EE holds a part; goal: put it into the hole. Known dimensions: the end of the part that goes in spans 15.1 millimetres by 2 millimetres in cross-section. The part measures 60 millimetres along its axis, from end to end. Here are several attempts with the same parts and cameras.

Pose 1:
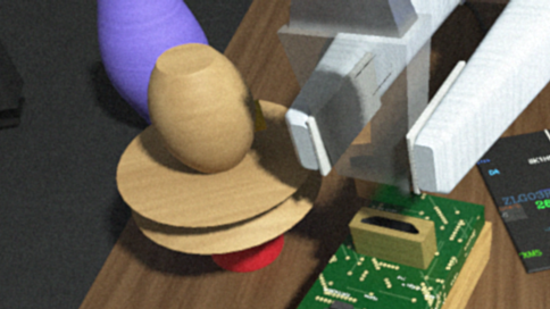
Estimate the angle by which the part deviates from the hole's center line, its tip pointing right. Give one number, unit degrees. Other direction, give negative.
0

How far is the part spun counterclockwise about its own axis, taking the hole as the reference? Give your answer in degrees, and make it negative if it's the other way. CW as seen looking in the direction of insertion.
0
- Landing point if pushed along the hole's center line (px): (390, 223)

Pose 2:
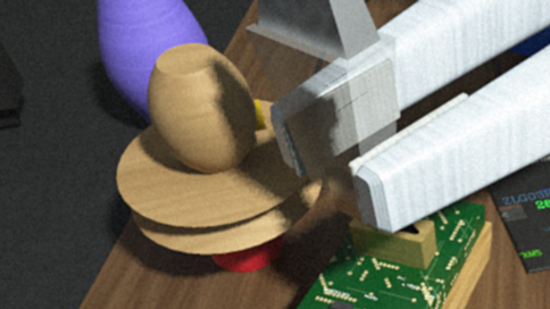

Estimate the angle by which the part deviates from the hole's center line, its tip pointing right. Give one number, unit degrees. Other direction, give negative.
0

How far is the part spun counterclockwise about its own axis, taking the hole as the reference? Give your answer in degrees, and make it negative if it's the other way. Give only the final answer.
-18
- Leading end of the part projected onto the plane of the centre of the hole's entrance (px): (367, 252)

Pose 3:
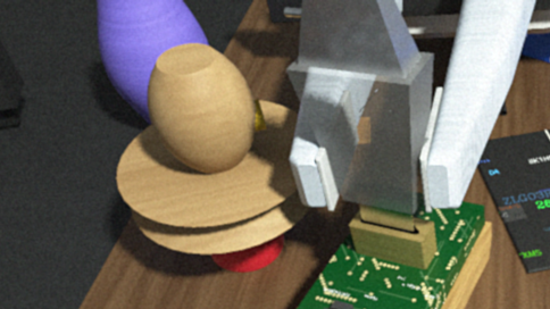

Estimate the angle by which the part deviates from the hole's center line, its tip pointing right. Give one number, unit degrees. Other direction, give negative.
0

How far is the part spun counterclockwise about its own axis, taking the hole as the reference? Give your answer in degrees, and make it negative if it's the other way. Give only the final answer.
0
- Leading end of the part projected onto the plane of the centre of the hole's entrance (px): (389, 223)

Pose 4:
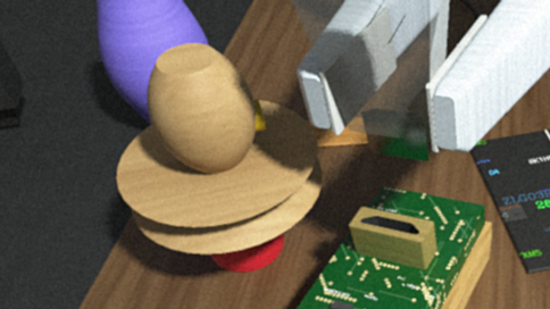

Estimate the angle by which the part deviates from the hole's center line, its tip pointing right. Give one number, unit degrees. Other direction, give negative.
+2

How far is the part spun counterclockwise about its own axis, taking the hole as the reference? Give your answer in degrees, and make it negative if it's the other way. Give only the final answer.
+3
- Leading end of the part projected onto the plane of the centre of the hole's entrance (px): (410, 215)

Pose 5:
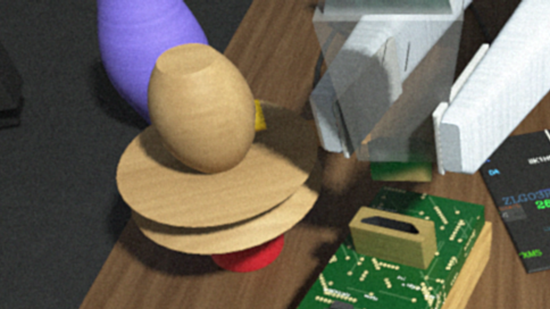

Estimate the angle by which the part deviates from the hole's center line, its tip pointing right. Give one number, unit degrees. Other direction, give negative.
-4

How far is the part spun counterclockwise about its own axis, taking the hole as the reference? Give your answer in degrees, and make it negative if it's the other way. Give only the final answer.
+19
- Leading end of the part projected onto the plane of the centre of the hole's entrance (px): (407, 210)

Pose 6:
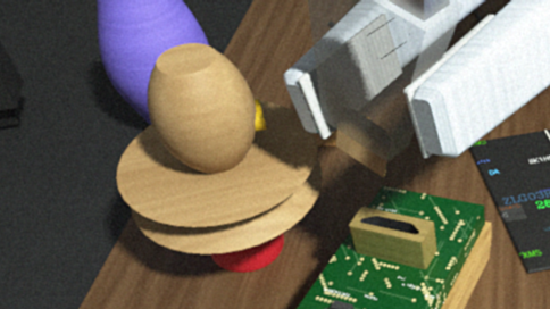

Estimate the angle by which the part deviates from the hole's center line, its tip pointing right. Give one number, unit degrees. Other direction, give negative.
-14

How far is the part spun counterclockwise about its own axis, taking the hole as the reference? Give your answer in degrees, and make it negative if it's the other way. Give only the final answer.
-12
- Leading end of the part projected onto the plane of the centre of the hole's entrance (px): (374, 214)
